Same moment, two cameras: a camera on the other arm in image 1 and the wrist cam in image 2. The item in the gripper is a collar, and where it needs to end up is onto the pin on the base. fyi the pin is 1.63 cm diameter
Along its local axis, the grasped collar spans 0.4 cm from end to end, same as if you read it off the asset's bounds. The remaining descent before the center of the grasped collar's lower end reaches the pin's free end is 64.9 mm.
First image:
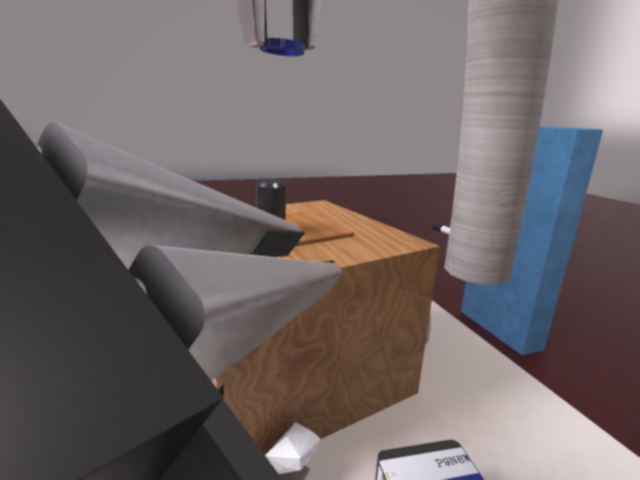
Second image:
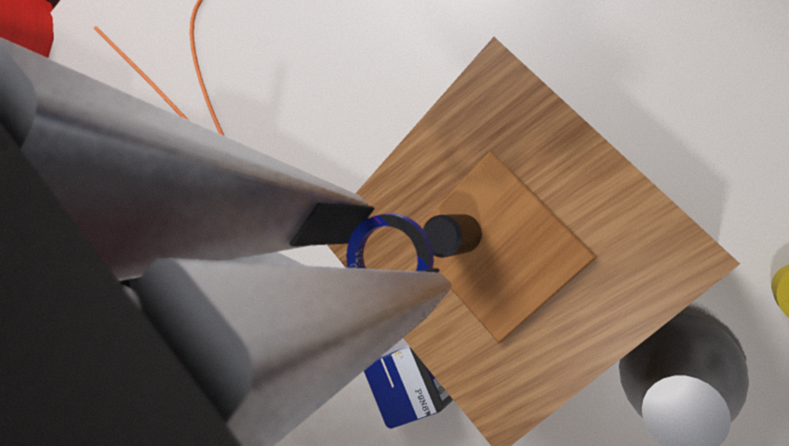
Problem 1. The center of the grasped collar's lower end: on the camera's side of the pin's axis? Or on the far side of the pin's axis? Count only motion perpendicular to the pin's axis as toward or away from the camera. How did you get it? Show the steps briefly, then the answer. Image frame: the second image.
The second image: leading end at (392, 257), pin at (440, 236)
The first image: leading end at (282, 52), pin at (270, 181)
Let g be the gap along the axis, d the offset away from the second image's camera, and s the offset downward in the second image
s ≈ 4.2 mm
In the second image it looks 13.0 mm out along the axis: 0.36 g + 0.93 d - 0.03 s = 13.0
In the first image it looks 65.7 mm out along the axis: 0.98 g - 0.18 d - 0.03 s = 65.7
Solving: g = 65.1 mm, d = -11.1 mm
Final answer: camera's side
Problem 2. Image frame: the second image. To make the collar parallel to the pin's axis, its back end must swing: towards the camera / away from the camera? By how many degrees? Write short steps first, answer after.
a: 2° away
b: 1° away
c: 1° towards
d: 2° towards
If it were straight, the collar would be seen about 26° from end-on
It's seen about 24° from end-on
Its back end leans 26 - 24 = 2° towards the camera, so its leading end points away from the camera
Final answer: a
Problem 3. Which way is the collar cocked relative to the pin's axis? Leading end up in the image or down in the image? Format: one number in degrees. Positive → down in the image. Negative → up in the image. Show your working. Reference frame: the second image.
Leading end at (392, 257)
10 mm back along its center line: (377, 262)
If it were straight, that would be at (374, 260)
The difference has a component of 2.2 px down in the image
At about 4.05 px/mm, that's 2.2 / 4.05 = 0.5 mm
Its back end leans asin(0.5 / 10) = 3° that way, so its leading end points up in the image
Final answer: -3
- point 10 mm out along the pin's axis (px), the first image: (270, 162)
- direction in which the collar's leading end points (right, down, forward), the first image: [-0.09, 0.96, 0.28]
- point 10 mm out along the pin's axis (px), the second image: (430, 237)
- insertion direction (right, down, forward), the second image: [0.43, -0.02, 0.90]
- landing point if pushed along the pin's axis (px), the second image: (469, 243)
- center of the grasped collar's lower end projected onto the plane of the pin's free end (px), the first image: (281, 178)
